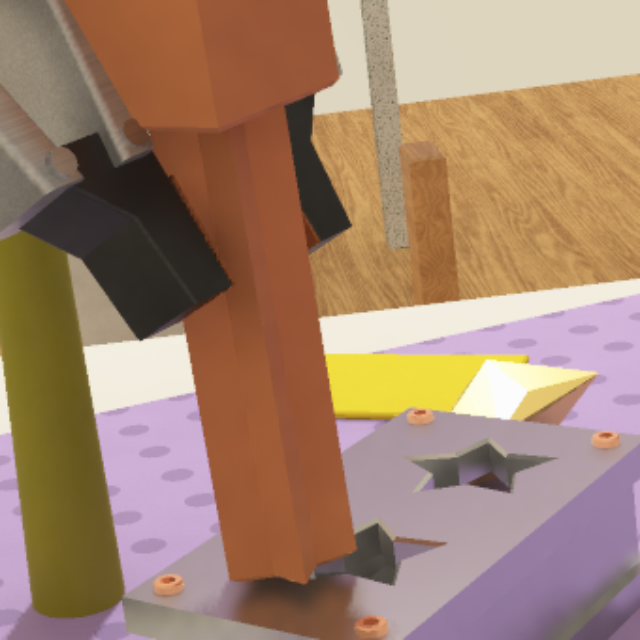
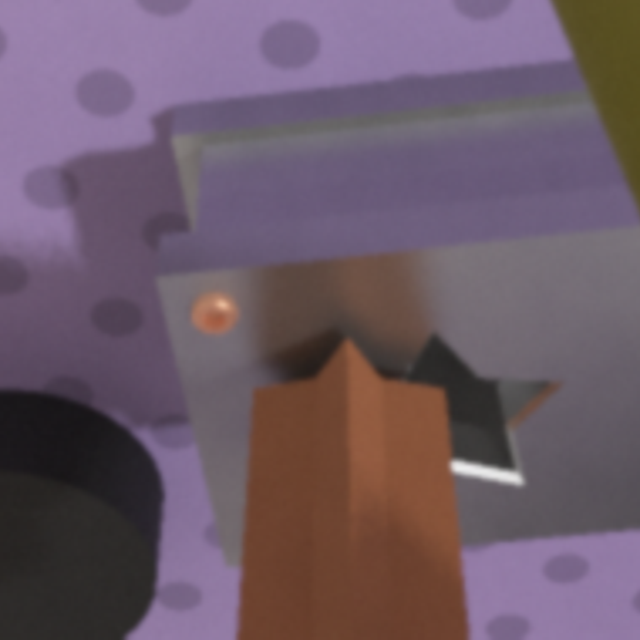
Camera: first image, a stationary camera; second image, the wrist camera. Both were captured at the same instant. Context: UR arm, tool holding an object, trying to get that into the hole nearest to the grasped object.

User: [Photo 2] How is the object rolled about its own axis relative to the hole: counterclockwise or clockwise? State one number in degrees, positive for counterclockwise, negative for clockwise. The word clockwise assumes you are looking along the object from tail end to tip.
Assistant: -6
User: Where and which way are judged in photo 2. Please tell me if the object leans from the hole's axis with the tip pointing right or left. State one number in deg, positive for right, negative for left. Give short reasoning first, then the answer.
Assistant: Tip at [348, 404]
20 mm back along its center line: [351, 575]
If it were straight, that would be at [360, 578]
The difference has a component of 8.4 px left
At about 10.29 px/mm, that's 8.4 / 10.29 = 0.8 mm
Its tail end leans asin(0.8 / 20) = 2° that way, so its tip points right
Answer: 2
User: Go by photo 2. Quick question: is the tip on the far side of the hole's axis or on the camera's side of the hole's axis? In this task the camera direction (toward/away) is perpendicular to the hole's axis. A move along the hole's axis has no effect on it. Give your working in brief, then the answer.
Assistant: Photo 2: tip at [348, 404], hole at [443, 422]
Photo 1: tip at [289, 562], hole at [358, 552]
Let g be the gap along the axis, d the offset away from photo 2's camera, and s the offset to the right in photo 2
s ≈ -10.5 mm
In photo 2 it looks -2.9 mm out along the axis: 0.78 g + 0.62 d + 0.03 s = -2.9
In photo 1 it looks -0.5 mm out along the axis: 0.92 g - 0.23 d + 0.33 s = -0.5
Solving: g = 1.7 mm, d = -6.3 mm
Answer: camera's side
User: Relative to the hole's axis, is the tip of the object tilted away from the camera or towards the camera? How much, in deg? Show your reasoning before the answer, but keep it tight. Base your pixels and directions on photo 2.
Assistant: Tip at [348, 404]
20 mm back along its center line: [351, 575]
If it were straight, that would be at [360, 578]
The difference has a component of 3.3 px towards the camera
At about 6.58 px/mm, that's 3.3 / 6.58 = 0.5 mm
Its tail end leans asin(0.5 / 20) = 1° that way, so its tip points away from the camera
Answer: away, 1°
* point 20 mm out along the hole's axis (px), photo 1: [345, 436]
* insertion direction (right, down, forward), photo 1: [0.13, 0.97, 0.21]
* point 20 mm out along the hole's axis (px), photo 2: [469, 594]
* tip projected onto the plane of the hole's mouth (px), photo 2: [347, 392]
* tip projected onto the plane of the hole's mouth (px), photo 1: [290, 571]
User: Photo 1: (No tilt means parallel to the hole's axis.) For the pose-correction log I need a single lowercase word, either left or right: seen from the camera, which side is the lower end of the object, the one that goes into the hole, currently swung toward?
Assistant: right
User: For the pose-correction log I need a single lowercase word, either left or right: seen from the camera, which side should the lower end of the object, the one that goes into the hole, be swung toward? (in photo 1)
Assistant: left
